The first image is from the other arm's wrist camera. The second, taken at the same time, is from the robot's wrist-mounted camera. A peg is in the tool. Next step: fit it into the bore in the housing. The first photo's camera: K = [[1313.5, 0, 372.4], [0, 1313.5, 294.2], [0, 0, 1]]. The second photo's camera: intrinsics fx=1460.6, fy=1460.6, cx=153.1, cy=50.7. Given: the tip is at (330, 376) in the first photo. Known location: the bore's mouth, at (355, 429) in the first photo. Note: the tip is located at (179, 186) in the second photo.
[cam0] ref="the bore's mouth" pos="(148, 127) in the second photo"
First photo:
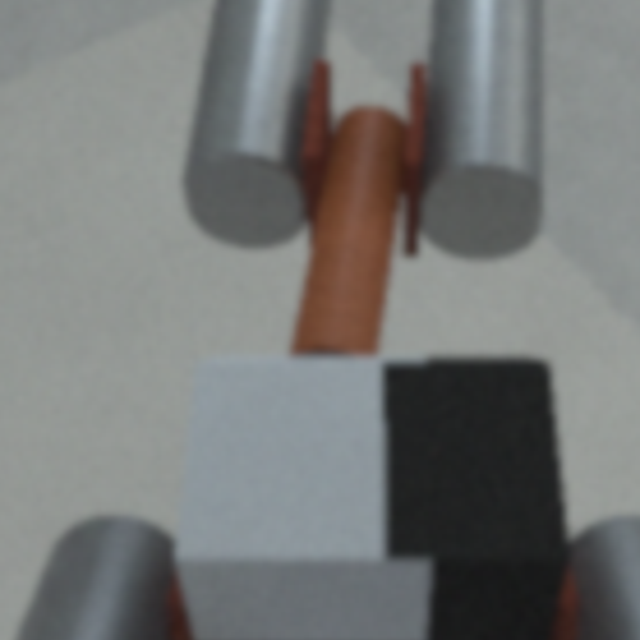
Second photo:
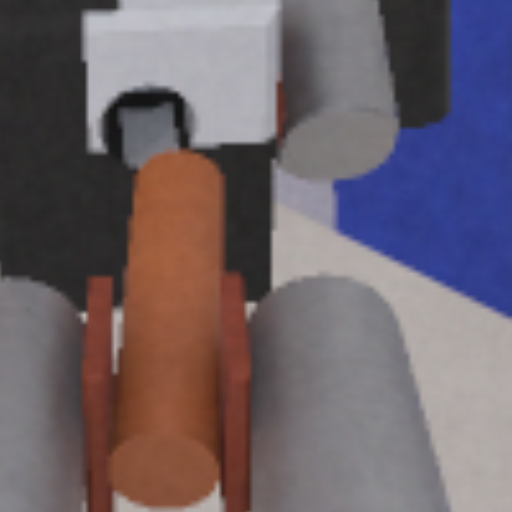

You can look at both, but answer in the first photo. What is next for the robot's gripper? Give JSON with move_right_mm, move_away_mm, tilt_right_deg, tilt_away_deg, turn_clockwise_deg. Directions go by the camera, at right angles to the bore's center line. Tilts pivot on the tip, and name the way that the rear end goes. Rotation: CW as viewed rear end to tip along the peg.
{"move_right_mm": 2.4, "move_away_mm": -2.2, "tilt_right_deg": -7, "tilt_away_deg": -3, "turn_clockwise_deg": 0}
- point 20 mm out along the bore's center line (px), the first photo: (357, 262)
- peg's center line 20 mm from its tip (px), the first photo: (356, 229)
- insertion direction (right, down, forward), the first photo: [0.00, 0.78, -0.63]
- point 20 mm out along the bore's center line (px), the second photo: (162, 249)
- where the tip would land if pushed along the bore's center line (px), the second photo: (173, 144)
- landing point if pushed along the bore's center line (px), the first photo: (328, 442)
